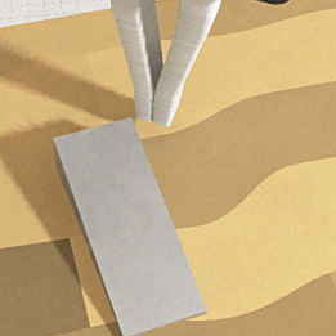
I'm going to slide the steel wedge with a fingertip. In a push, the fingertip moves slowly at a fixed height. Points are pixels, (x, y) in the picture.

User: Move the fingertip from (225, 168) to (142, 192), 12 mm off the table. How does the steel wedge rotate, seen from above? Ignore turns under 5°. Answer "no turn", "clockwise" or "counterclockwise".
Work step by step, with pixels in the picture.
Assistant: In the picture, it goes mostly left.
The center of mass is at (118, 205). Projected to the push's height, it's at (118, 200).
The push's line passes through the center of mass.
Pushing left, through the center of mass, slides it with almost no turn.
Answer: no turn
